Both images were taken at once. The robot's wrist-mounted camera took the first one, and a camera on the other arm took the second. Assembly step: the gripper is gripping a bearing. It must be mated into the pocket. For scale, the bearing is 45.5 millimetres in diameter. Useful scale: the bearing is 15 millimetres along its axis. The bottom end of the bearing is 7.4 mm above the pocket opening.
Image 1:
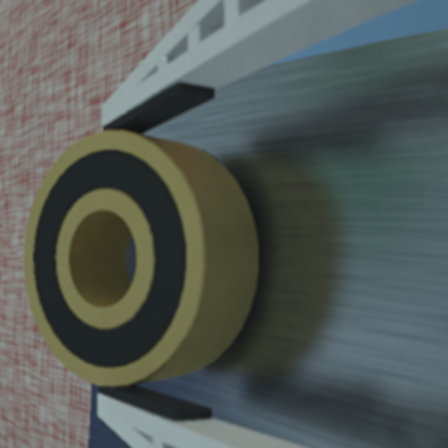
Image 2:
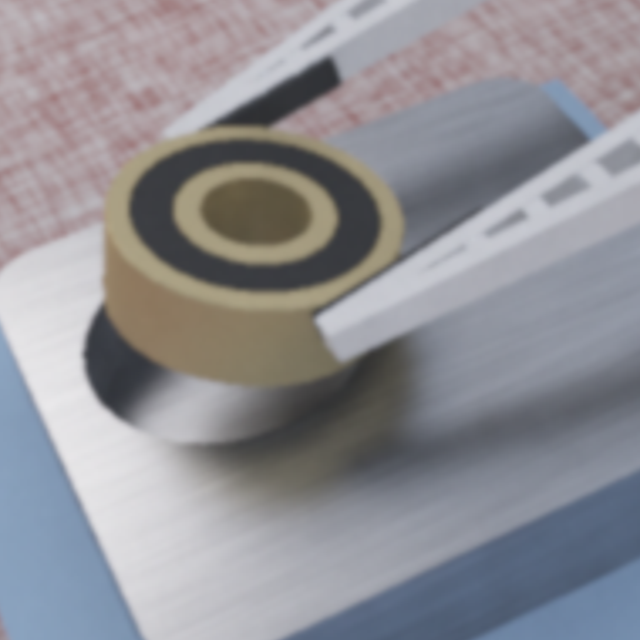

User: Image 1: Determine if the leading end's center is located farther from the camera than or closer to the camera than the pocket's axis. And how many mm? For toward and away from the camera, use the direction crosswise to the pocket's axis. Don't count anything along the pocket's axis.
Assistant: 5.1 mm closer

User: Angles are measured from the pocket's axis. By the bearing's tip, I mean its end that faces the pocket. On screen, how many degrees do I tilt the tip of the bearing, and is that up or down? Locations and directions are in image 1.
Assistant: 1.7°, down

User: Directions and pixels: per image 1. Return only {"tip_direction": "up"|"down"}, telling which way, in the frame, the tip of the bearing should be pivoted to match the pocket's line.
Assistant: {"tip_direction": "down"}

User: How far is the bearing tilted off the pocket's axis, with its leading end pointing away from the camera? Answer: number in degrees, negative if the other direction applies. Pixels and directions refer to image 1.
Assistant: 13.9

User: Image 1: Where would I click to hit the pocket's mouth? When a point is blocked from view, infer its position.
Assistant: [174, 259]

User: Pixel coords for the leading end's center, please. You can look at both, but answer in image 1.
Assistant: [158, 259]

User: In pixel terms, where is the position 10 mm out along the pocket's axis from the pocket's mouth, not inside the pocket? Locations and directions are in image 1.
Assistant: [132, 256]

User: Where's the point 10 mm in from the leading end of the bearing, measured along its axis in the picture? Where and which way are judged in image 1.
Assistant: [122, 258]

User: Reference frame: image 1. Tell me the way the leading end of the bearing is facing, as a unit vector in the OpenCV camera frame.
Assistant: [0.72, -0.07, 0.69]

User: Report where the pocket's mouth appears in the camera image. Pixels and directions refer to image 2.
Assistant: [226, 331]

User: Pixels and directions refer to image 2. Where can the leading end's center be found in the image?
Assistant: [248, 287]

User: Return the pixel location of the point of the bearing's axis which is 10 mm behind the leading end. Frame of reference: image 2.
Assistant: [253, 238]

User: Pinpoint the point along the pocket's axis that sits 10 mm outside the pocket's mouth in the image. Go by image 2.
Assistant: [215, 287]

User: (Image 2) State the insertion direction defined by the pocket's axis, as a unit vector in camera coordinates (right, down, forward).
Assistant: [0.08, 0.74, 0.67]

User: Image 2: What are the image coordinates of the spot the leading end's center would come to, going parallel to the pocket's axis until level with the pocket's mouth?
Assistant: [256, 319]

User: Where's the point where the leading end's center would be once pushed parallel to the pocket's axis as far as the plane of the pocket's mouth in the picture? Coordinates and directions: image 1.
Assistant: [189, 260]

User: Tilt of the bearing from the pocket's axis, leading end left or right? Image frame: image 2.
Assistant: left
